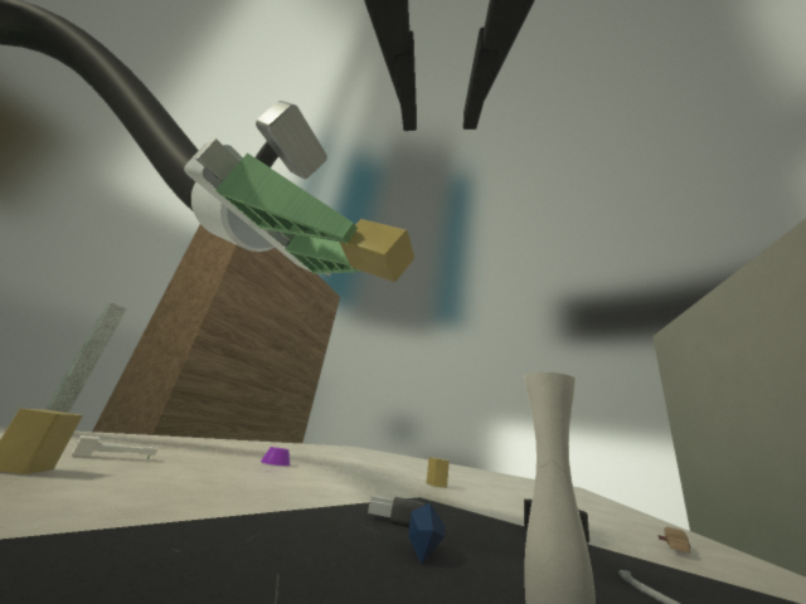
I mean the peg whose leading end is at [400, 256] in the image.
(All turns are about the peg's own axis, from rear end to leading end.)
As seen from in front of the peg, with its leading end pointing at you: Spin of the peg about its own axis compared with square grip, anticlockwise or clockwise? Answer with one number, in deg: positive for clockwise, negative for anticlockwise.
13.9

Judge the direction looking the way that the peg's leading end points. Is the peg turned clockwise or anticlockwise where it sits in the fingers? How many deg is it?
anticlockwise, 13.9°
